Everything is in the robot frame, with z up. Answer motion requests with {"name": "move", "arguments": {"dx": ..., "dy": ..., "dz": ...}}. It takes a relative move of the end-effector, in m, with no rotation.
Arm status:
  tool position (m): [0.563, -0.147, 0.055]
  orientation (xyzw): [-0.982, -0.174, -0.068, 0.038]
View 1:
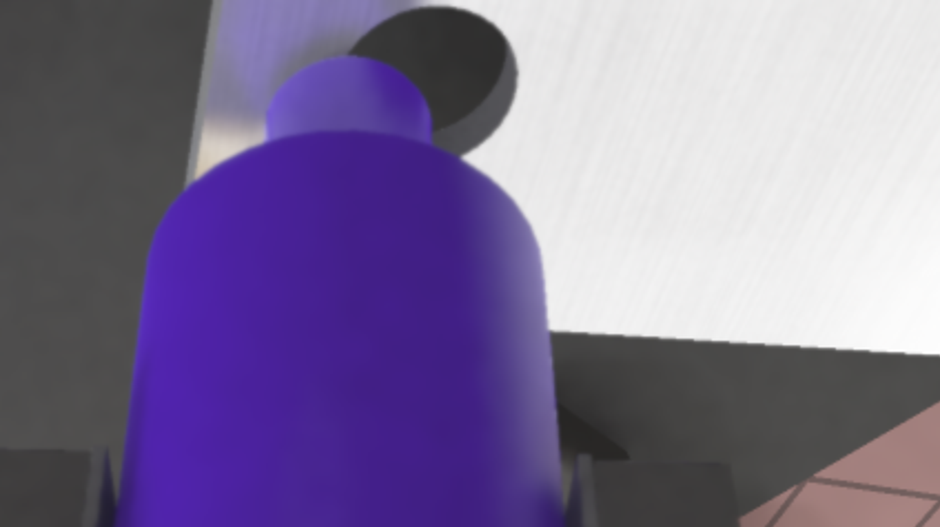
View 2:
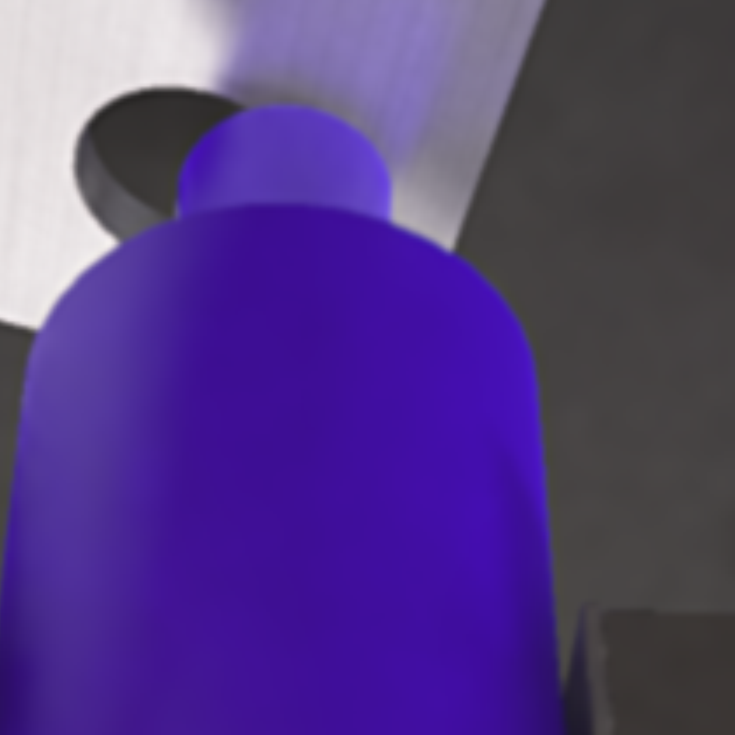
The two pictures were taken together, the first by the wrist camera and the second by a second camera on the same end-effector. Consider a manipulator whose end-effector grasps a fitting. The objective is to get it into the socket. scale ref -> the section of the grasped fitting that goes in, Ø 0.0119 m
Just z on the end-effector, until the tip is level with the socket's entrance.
{"name": "move", "arguments": {"dx": 0.000, "dy": 0.000, "dz": -0.001}}
